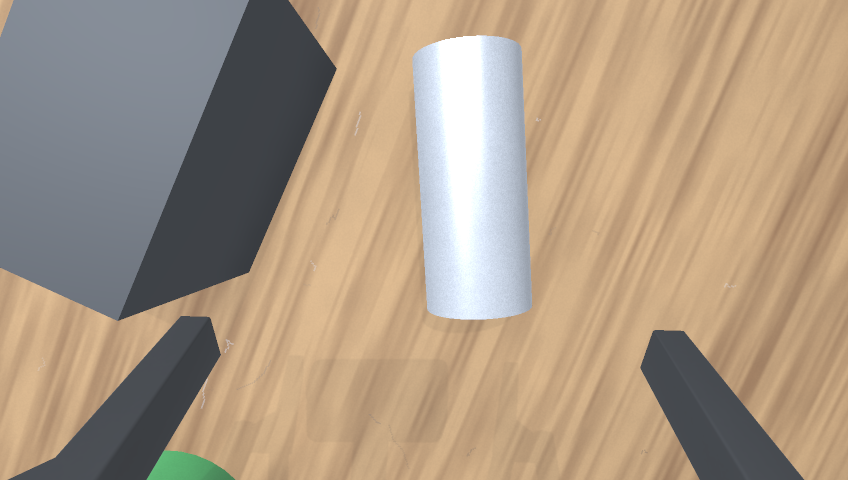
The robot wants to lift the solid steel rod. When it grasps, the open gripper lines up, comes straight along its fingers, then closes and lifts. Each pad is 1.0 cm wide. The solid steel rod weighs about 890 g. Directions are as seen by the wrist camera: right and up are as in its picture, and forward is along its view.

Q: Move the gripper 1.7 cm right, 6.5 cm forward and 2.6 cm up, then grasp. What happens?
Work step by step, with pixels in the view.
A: Open fingertips: (353, 218) and (600, 224)
Their height above the table: 3.7 cm
Way in: clear.
The fingers overlap it by 0.5 cm from their tips.
They meet a corner or a slope.
That's too steep for friction to hold.
Answer: It slips out of the fingers as they lift.

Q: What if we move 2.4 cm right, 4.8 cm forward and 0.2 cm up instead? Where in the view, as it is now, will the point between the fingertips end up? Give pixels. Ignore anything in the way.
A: (507, 301)

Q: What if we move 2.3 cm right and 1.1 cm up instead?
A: (550, 287)
